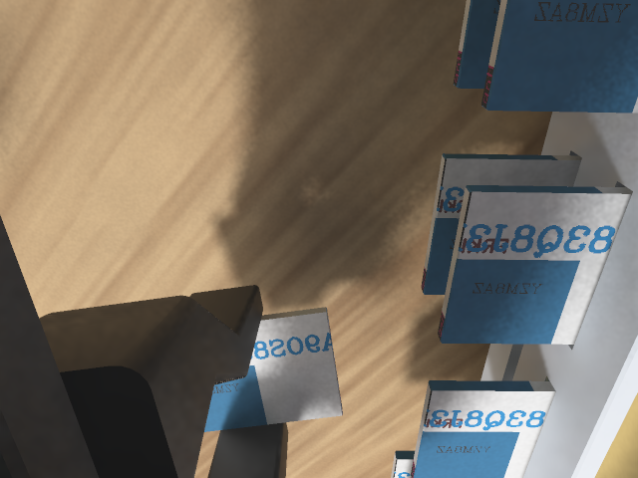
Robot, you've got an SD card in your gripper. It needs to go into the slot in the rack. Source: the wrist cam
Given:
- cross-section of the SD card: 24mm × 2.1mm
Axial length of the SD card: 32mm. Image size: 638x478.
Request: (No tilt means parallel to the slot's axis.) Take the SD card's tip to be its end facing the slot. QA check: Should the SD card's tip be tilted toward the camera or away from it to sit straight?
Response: The tip should be tilted 6.0° away from the camera.
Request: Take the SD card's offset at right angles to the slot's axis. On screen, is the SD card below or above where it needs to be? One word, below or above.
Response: above
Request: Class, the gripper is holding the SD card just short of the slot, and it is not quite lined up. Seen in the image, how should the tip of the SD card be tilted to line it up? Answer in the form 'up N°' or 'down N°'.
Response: down 7.1°
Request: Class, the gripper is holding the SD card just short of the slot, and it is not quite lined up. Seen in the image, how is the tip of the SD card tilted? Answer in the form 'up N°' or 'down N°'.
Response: up 7.1°
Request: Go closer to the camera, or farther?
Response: Closer.
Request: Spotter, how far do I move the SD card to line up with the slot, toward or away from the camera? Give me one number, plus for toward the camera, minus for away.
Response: +2.2 mm
